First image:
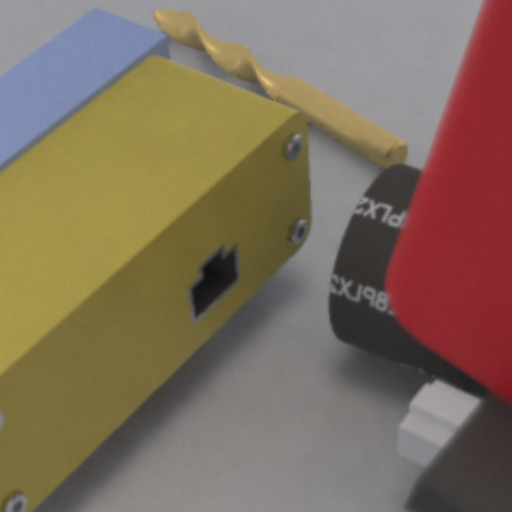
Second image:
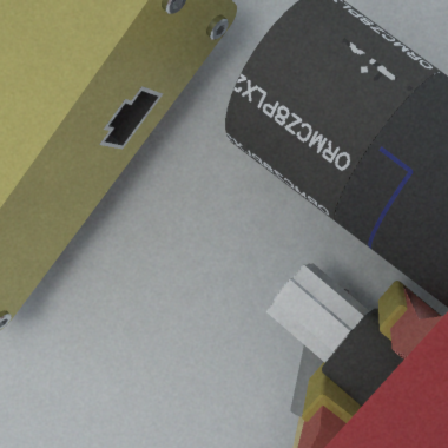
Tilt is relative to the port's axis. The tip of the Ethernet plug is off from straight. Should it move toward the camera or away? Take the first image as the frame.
away

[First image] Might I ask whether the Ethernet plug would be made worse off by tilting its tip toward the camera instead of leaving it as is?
Yes

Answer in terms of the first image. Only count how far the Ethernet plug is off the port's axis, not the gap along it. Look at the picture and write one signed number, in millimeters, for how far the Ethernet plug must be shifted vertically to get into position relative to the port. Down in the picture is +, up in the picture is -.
-6 mm
